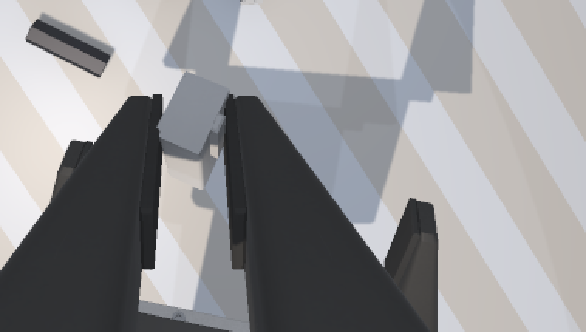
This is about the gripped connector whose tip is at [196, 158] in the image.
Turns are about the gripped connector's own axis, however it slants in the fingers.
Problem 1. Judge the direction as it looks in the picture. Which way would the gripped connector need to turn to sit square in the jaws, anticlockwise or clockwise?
Anticlockwise
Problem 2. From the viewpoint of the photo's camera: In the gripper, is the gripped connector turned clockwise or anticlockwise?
Clockwise
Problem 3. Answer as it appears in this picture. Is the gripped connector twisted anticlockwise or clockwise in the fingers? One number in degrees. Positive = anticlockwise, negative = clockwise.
-25
